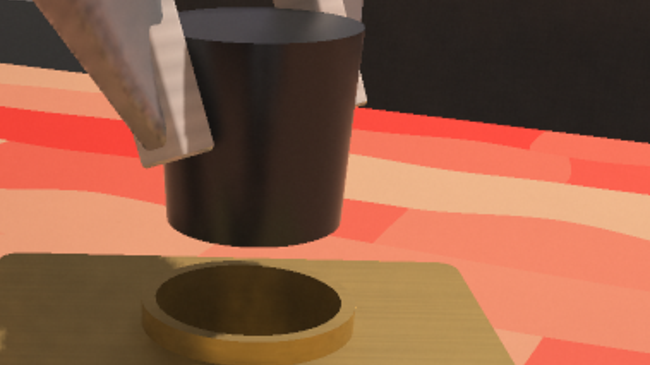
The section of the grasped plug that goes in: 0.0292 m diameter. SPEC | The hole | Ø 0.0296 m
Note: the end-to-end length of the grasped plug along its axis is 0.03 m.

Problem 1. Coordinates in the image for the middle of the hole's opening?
[248, 297]
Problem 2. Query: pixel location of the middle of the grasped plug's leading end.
[253, 217]
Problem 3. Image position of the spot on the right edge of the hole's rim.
[341, 301]
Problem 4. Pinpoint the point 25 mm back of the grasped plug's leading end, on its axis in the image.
[258, 56]
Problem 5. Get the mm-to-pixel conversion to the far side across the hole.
2.4
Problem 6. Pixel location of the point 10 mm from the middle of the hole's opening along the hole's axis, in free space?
[251, 238]
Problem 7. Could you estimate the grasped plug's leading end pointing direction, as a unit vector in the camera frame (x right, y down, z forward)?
[-0.01, 0.89, 0.45]
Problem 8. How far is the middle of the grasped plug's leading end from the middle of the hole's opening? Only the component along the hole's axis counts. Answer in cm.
1.2 cm
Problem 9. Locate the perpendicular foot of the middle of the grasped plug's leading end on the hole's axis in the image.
[251, 227]
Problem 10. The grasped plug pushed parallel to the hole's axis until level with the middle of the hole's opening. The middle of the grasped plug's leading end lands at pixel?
[250, 285]
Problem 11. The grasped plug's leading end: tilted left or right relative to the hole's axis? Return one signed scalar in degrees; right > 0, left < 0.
1
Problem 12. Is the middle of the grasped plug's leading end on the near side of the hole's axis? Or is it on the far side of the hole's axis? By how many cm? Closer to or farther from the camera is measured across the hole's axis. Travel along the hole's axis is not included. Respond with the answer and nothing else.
Far side, 0.5 cm
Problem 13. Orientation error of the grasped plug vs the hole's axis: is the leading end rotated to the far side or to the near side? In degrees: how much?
Far side, 1°
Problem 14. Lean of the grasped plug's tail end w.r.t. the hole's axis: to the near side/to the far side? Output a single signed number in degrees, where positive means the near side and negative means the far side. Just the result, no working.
1
